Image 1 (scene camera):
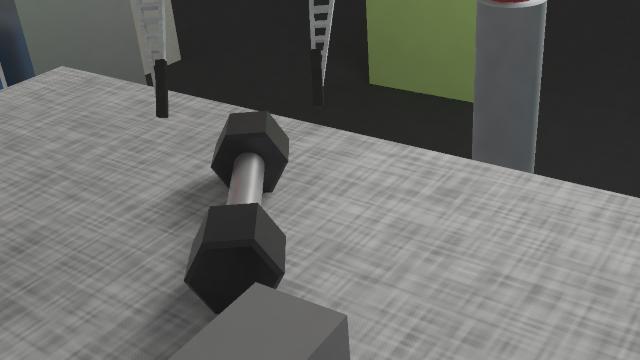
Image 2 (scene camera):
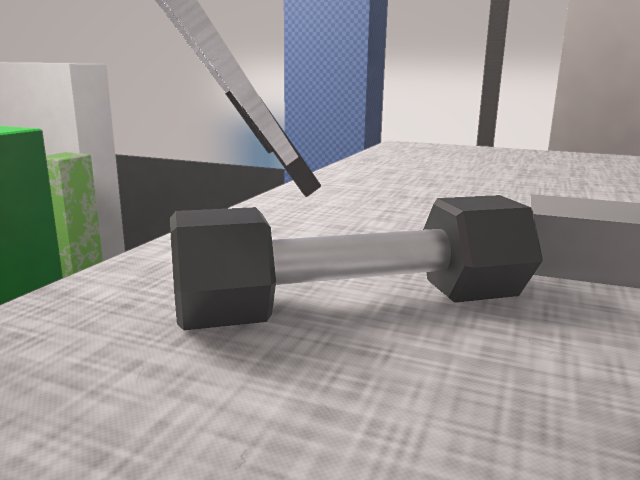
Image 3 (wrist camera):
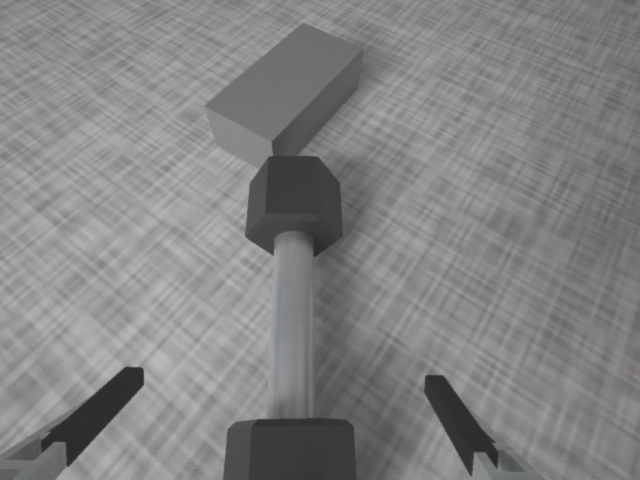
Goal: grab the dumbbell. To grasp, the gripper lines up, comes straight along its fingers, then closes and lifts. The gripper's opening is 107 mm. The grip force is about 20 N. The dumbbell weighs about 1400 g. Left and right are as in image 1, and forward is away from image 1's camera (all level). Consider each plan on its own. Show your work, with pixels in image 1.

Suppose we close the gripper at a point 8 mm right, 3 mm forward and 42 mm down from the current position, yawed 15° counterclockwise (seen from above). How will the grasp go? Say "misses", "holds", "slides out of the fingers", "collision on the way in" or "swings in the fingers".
Open fingertips: (186, 172) and (325, 148)
Their height above the table: 35 mm
Way in: clear.
The fingers overlap it by 23 mm from their tips.
They meet a corner or a slope.
That's too steep for friction to hold.
Answer: slides out of the fingers

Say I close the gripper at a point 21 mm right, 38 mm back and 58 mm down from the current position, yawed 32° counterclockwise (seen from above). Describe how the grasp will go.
Open fingertips: (205, 230) and (336, 182)
Their height above the table: 19 mm
Way in: clear.
The fingers overlap it by 25 mm from their tips.
Width at the pads: 30 mm
Once gripped, the pads press on it about 25° from head-on.
Weight: about 1400 g
Center of mass: (244, 198)
That's more twist than the pads can resist.
Answer: It swings in the fingers, since they grip too far from its center of mass.

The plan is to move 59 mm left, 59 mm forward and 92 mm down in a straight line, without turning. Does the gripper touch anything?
Path of the gripper's tip: (240, 112) to (192, 187)
Height above the table: 77 mm to -15 mm
After 59 mm, a finger hits the dumbbell at (283, 147).
Answer: Yes.
